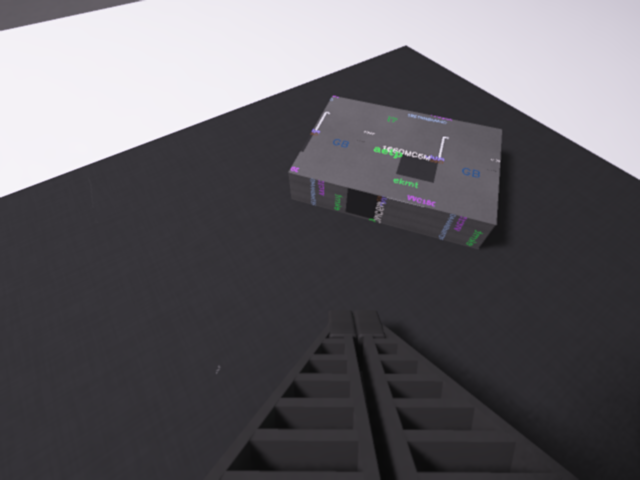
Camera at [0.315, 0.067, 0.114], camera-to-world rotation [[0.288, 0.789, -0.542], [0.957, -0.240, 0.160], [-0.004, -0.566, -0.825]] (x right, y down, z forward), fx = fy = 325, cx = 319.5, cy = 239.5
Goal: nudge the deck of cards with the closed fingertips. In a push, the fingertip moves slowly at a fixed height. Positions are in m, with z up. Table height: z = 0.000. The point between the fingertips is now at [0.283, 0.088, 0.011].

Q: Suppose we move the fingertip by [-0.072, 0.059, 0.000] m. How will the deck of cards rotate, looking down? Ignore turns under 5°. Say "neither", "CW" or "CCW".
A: CCW

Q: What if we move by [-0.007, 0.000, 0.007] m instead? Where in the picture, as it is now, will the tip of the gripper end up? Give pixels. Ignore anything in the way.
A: [346, 297]

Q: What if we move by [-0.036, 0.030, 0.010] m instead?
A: [397, 203]
